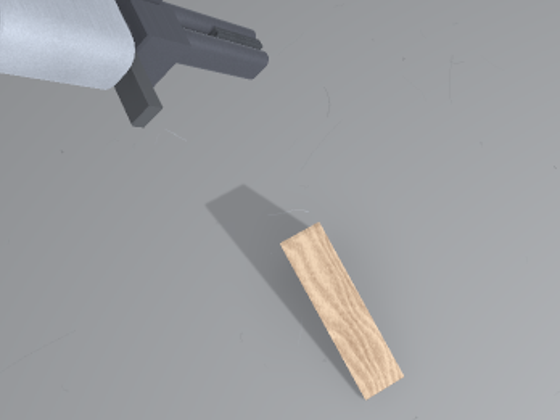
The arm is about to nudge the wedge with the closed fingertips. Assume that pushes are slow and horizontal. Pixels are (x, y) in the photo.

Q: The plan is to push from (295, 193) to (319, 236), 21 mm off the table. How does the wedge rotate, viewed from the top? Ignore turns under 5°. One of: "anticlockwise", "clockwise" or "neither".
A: neither
